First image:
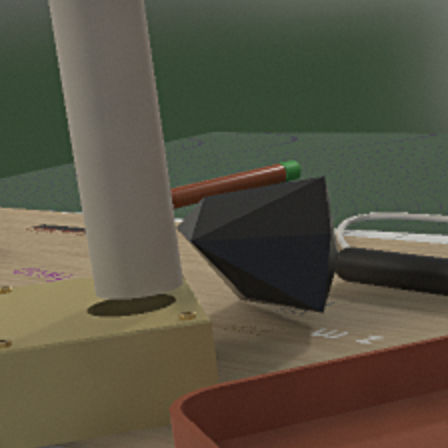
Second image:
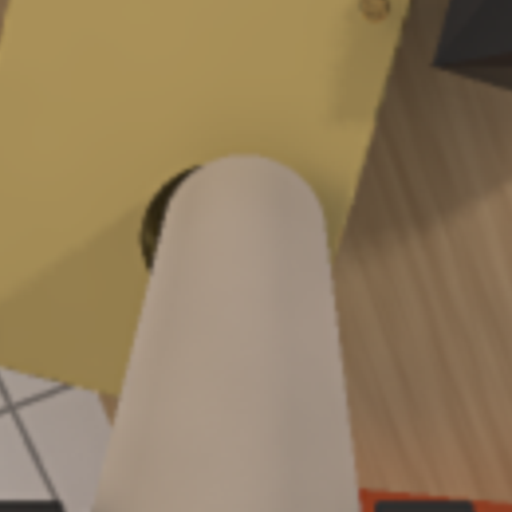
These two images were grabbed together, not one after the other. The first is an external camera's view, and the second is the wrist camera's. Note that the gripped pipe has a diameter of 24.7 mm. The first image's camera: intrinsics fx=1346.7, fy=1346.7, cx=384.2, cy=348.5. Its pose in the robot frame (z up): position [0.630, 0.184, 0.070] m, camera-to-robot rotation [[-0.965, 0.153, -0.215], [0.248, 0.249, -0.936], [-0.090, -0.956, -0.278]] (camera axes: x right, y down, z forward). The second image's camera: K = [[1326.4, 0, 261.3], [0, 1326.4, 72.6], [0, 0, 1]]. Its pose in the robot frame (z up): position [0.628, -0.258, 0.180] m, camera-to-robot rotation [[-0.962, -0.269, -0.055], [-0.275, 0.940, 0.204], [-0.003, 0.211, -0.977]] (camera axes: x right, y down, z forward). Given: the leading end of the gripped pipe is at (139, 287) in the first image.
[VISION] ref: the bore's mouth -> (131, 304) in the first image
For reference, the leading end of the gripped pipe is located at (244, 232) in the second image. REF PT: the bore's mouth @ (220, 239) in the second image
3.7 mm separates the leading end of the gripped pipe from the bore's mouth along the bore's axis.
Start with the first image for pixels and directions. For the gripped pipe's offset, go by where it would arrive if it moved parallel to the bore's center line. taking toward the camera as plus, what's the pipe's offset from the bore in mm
-3.5 mm
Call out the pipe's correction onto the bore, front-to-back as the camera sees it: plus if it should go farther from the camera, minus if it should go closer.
-3.5 mm
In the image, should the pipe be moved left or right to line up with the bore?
Left
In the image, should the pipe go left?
Yes
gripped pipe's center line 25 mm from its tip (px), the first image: (126, 200)
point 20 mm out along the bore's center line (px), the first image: (121, 234)
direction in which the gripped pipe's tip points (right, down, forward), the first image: [0.10, 0.96, 0.28]
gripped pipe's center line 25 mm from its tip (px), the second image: (240, 293)
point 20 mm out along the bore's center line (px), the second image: (215, 287)
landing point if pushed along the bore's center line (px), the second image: (244, 225)
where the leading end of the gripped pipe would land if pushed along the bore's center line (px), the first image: (141, 300)
